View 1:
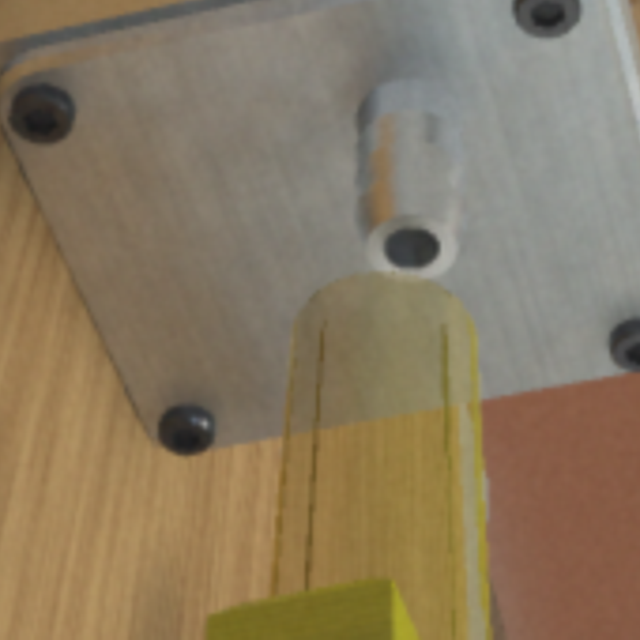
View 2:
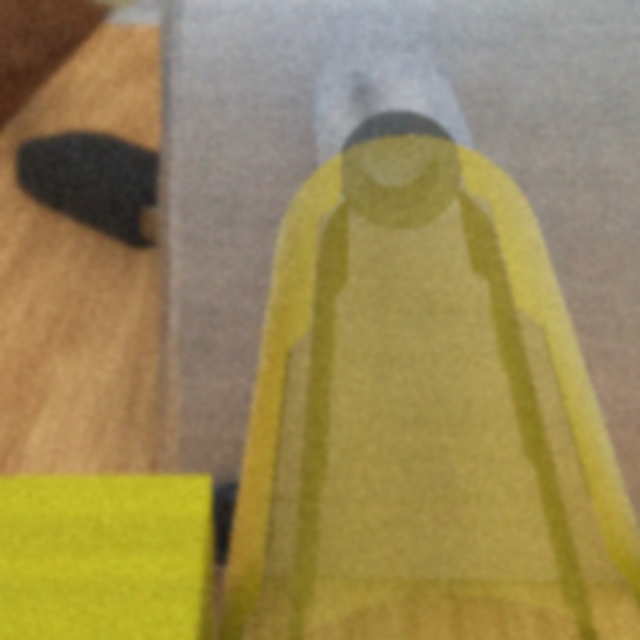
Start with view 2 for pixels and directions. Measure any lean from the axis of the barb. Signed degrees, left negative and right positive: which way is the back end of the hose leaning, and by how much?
-3°

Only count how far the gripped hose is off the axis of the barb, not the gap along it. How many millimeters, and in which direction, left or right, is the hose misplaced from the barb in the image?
0.7 mm, left

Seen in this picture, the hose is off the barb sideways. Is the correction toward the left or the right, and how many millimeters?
Toward the right, 0.7 mm

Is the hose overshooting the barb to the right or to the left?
left

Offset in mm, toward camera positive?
-2.5 mm

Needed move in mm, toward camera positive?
2.5 mm
